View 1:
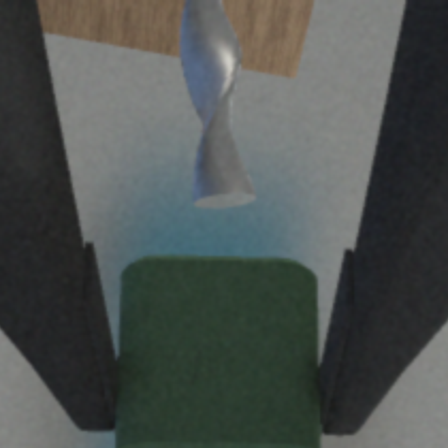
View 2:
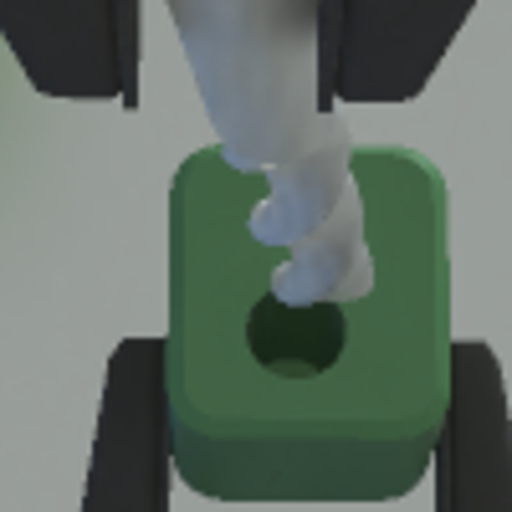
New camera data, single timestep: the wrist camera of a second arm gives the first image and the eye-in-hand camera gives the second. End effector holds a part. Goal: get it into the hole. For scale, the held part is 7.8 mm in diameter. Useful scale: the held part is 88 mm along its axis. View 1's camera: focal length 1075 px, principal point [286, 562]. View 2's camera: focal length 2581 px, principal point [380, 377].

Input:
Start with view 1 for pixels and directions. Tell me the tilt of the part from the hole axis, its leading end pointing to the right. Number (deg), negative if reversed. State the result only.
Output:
5

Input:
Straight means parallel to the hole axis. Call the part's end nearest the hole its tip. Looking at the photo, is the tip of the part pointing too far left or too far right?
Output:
It's pointing too far right.

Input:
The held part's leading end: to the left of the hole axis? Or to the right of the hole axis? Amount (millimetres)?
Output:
1.7 mm right

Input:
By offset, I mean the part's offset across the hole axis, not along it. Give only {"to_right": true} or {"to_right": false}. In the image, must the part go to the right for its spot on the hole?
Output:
{"to_right": false}

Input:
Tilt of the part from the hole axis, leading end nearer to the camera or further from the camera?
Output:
further

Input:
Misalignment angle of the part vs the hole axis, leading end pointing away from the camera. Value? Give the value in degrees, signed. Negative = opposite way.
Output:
6
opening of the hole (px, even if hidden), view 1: [210, 288]
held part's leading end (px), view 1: [224, 200]
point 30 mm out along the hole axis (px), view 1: [212, 74]
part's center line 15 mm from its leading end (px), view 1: [214, 88]
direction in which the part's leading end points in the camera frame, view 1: [0.10, 0.98, -0.15]
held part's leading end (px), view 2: [322, 279]
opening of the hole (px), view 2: [296, 331]
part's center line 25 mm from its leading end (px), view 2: [301, 200]
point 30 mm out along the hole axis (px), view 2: [308, 204]
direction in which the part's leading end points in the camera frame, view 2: [0.03, 0.17, 0.98]
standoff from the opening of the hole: 12.2 mm
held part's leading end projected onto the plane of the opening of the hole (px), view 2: [316, 326]
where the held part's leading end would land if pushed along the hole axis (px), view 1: [224, 289]
